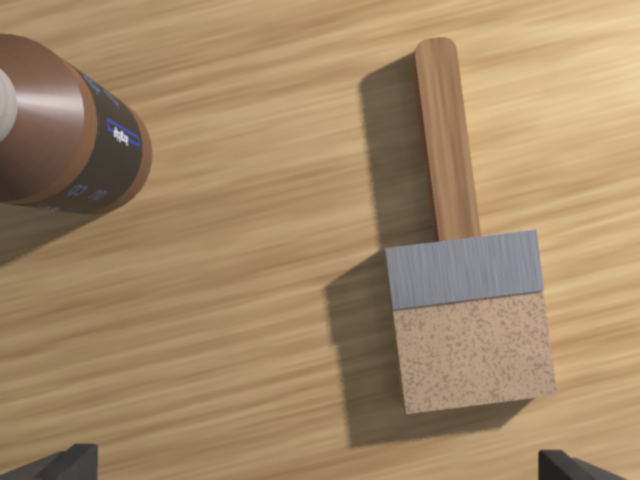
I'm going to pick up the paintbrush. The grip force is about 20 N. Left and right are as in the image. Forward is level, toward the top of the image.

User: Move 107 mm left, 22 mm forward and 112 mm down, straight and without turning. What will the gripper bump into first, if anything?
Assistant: Nothing
